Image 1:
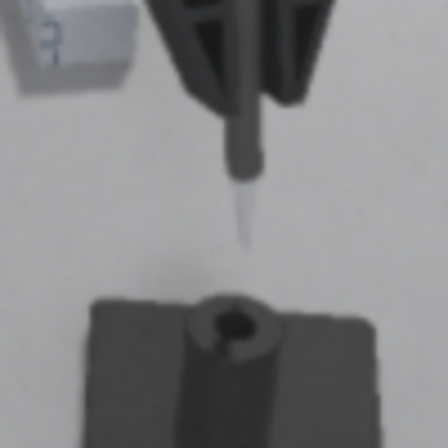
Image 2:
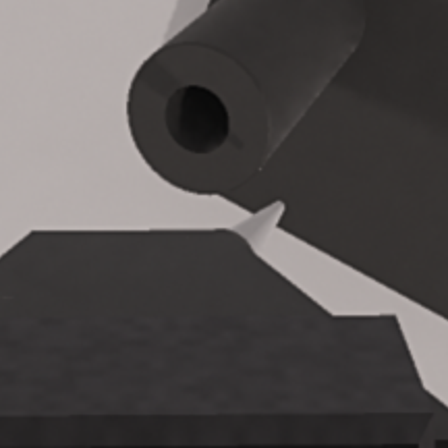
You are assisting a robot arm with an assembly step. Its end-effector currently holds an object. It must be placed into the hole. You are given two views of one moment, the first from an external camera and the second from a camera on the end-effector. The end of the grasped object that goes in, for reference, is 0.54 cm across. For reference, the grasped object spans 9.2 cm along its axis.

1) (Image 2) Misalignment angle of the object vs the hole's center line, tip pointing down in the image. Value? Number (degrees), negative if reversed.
+6
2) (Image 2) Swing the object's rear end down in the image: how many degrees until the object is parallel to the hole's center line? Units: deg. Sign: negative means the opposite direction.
+6
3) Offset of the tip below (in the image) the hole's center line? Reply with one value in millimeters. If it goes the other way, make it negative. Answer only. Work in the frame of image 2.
+6.2
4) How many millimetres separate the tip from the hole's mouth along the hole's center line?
6.8 mm
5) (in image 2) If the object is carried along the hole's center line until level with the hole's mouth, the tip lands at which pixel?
(295,184)
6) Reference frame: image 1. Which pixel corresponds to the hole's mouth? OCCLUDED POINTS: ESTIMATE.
(235,325)
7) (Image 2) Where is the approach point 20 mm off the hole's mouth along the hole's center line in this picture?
(137,179)
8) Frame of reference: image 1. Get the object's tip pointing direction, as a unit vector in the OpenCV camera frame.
[0.09, 0.79, 0.60]
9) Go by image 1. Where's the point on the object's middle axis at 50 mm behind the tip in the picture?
(242,51)
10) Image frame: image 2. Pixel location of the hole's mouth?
(196,119)
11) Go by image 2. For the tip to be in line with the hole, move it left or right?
Left
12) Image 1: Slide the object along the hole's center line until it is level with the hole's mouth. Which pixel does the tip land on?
(242,277)
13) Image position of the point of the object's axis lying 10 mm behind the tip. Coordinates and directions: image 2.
(255,231)
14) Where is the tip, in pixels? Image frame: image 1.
(245,251)
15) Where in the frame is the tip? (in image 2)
(279,206)
